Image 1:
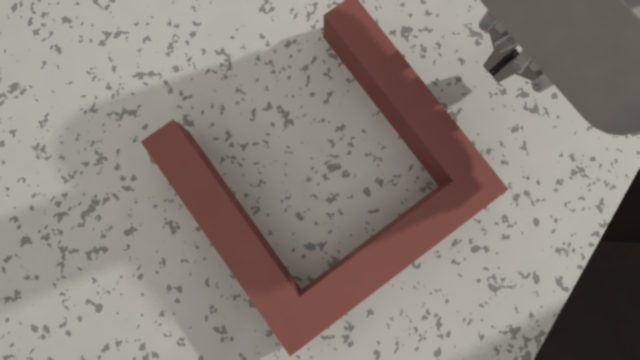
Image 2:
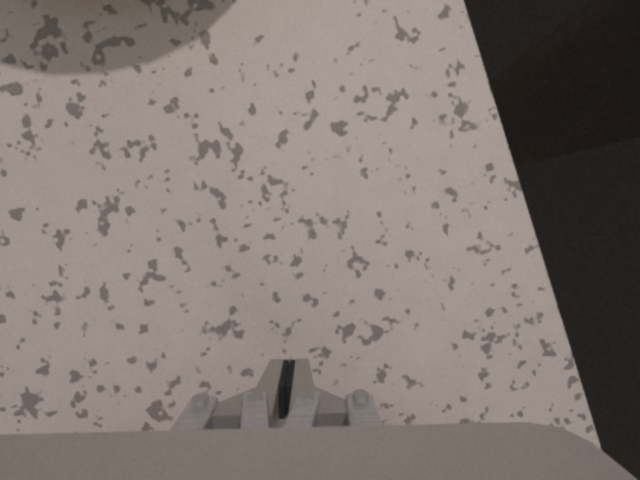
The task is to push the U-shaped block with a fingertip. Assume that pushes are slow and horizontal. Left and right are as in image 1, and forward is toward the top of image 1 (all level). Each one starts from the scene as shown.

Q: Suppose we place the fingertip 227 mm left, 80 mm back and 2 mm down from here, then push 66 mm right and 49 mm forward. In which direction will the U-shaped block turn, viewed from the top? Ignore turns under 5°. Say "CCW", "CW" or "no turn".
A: CW

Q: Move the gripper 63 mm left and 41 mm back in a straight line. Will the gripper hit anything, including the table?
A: Yes

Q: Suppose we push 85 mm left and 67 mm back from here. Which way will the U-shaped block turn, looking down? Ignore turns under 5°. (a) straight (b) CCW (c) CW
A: a

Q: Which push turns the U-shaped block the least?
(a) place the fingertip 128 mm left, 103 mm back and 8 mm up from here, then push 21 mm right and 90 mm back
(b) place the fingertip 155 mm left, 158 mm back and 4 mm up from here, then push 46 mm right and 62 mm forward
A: (b)

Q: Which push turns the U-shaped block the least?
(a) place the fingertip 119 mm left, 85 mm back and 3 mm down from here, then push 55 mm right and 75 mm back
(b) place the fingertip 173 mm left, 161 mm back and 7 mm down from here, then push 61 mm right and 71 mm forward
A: (b)

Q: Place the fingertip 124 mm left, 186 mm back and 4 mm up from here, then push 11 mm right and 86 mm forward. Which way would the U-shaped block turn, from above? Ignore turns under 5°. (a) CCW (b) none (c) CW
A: c

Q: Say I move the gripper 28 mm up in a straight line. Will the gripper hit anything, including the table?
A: No

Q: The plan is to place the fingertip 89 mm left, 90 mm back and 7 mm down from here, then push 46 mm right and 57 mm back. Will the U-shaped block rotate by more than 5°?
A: No.

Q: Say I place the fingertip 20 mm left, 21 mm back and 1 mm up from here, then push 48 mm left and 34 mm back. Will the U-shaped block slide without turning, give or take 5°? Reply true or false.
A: true

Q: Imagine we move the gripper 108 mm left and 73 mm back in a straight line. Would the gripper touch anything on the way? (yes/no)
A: yes

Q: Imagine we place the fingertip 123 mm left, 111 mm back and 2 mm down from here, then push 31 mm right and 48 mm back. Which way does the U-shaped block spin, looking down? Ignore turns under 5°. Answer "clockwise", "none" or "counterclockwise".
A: counterclockwise

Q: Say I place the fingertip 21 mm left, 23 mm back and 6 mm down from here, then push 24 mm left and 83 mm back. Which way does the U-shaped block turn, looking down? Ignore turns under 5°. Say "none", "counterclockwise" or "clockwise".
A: clockwise

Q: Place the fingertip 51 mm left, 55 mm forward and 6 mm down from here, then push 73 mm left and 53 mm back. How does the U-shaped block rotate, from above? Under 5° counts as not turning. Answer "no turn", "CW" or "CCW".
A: CCW

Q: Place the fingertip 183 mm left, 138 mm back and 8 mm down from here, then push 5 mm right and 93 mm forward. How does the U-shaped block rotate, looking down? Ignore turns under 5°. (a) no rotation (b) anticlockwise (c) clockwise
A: c
